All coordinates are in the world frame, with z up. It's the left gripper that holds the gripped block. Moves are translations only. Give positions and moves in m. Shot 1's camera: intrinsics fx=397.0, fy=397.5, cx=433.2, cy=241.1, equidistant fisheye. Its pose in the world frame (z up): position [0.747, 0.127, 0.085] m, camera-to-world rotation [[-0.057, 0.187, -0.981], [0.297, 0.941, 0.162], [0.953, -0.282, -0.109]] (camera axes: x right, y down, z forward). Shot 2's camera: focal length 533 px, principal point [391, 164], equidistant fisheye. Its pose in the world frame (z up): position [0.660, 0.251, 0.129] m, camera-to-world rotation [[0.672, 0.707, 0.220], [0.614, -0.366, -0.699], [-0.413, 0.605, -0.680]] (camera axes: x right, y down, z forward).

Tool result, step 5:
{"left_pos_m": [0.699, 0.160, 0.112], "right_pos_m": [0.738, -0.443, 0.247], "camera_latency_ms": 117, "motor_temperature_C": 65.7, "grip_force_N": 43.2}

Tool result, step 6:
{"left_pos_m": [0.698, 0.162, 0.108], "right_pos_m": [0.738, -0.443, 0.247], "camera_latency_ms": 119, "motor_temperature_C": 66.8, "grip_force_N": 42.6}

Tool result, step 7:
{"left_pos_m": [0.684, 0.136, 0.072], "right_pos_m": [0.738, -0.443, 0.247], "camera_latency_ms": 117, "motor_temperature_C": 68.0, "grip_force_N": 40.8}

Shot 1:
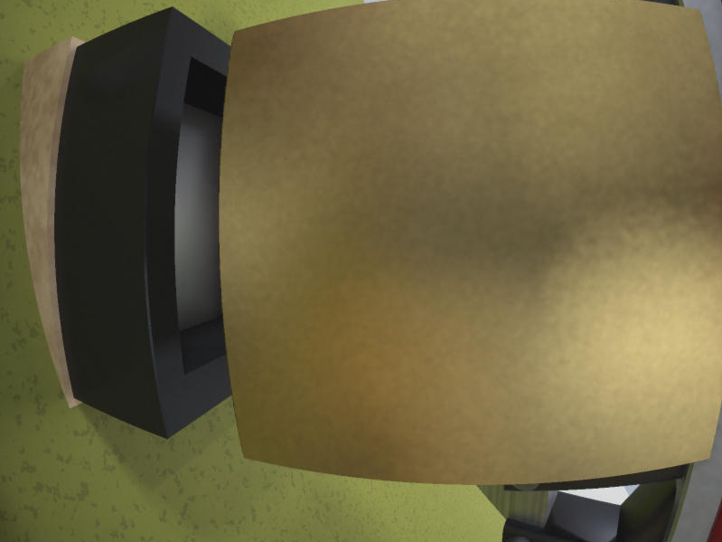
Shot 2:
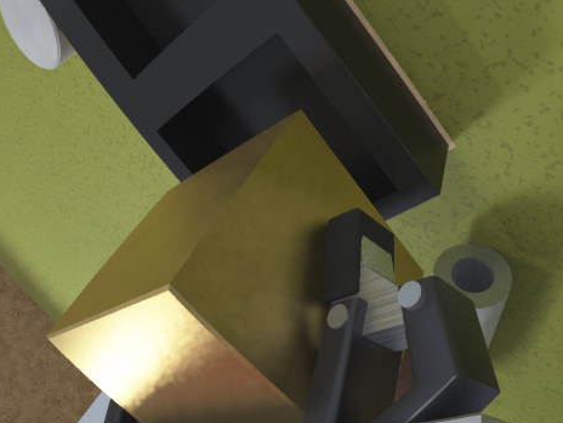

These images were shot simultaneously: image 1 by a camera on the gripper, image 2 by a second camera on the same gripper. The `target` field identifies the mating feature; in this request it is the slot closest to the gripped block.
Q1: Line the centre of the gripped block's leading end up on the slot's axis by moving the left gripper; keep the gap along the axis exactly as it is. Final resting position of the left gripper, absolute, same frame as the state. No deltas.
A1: [0.669, 0.134, 0.073]

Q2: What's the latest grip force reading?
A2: 40.8 N

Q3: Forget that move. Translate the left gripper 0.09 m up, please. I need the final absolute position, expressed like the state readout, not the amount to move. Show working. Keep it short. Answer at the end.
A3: Now at [0.684, 0.136, 0.072]
Move by [0.000, 0.000, 0.090]
x: 0.684 + 0.000 = 0.684
y: 0.136 + 0.000 = 0.136
z: 0.072 + 0.090 = 0.162
Answer: [0.684, 0.136, 0.162]
